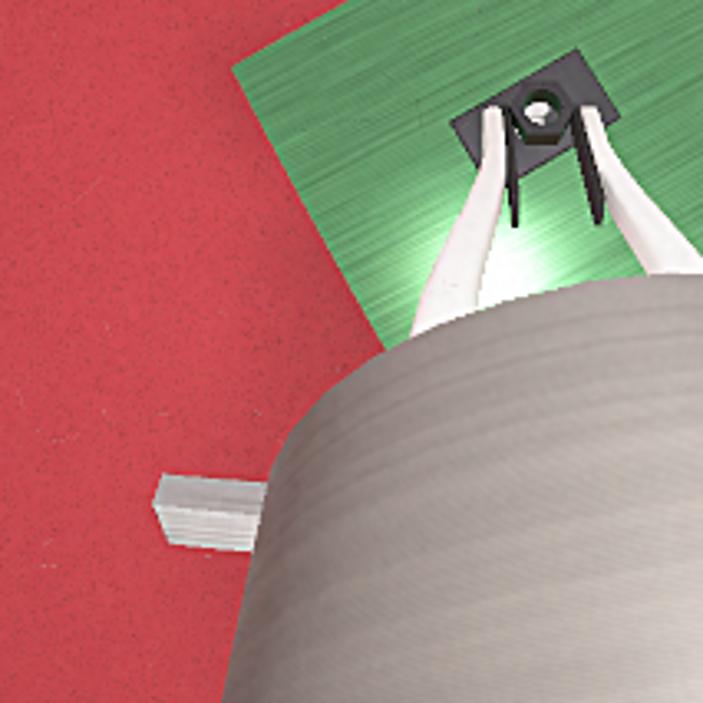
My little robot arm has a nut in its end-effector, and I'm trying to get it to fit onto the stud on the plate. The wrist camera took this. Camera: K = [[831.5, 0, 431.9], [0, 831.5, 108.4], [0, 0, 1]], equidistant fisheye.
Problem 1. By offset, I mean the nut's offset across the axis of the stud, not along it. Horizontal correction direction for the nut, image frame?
right
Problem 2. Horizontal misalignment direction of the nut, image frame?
left
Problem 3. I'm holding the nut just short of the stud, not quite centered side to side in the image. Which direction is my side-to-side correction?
Rightward.
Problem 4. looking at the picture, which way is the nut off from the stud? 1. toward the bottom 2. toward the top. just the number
1
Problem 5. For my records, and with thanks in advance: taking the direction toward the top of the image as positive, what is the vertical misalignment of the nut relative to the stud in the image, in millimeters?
-10.0 mm
